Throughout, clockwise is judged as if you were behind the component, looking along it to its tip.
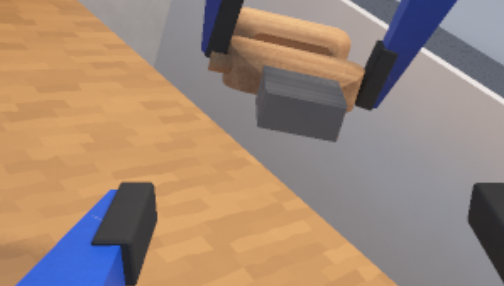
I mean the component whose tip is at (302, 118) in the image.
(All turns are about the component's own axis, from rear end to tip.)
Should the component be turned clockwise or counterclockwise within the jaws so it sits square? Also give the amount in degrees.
Counterclockwise, 6.6°
